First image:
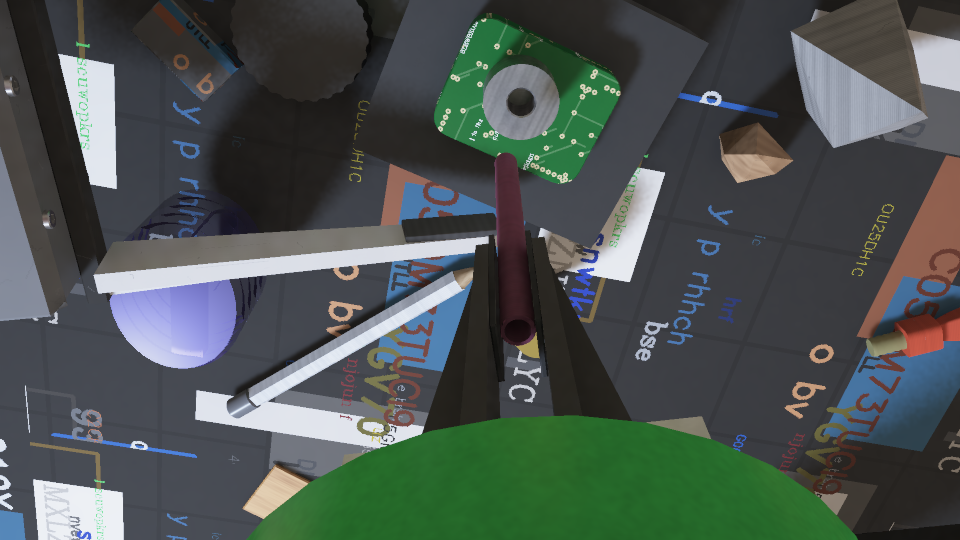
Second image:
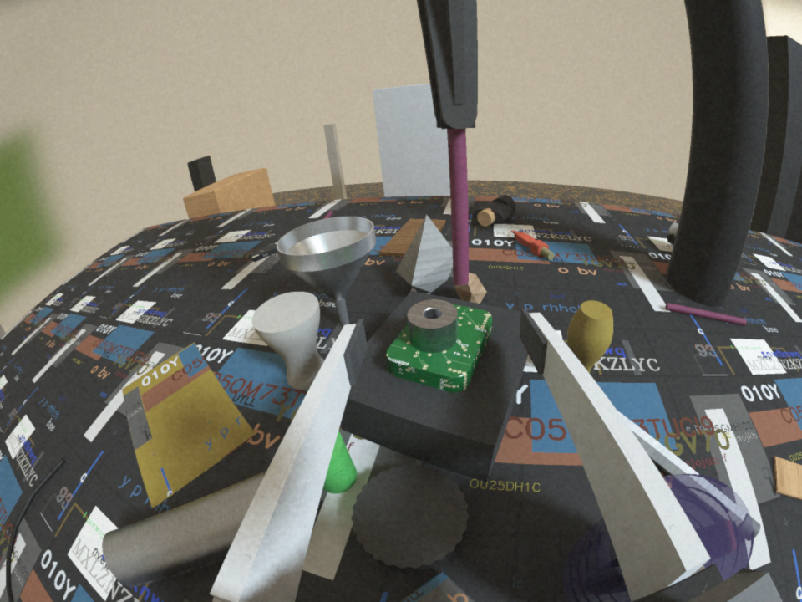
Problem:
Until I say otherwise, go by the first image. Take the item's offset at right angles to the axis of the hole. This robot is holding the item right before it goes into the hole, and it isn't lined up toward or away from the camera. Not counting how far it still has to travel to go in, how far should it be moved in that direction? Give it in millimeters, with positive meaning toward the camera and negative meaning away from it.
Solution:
+11.3 mm
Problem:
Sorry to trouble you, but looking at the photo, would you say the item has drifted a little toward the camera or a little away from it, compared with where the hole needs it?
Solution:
away
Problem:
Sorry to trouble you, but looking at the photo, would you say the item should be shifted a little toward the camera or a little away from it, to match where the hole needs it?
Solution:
toward
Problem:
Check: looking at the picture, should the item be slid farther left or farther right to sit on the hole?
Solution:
Farther right
